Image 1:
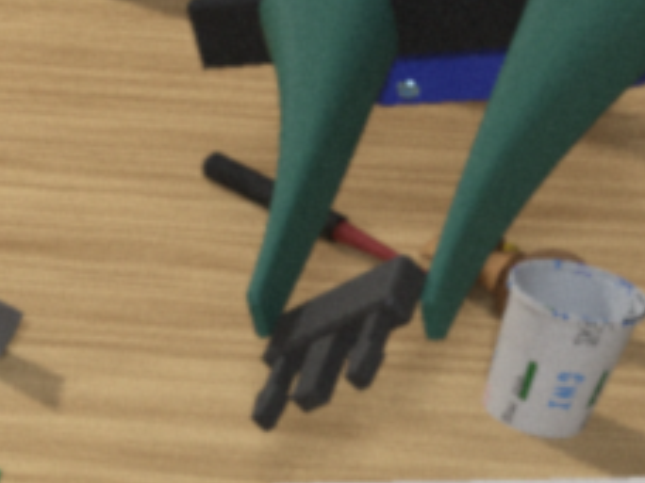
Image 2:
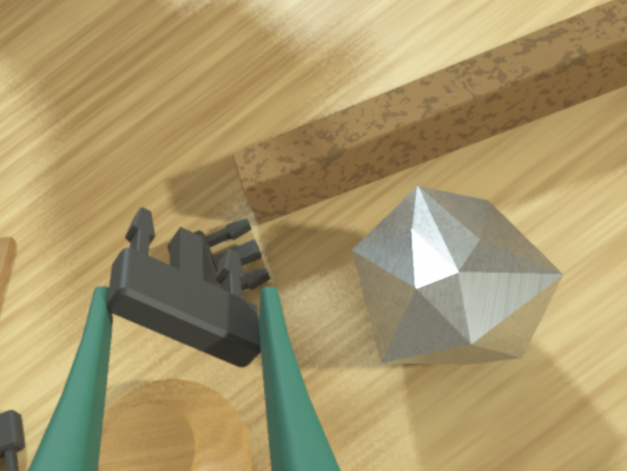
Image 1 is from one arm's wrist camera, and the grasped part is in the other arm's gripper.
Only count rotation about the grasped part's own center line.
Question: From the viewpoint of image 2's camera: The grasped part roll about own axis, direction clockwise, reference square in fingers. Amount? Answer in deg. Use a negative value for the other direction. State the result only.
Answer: +30

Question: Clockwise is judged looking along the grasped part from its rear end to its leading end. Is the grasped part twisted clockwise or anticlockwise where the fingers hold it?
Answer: clockwise

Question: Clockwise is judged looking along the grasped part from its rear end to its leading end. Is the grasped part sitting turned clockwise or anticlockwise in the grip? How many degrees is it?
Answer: clockwise, 30°
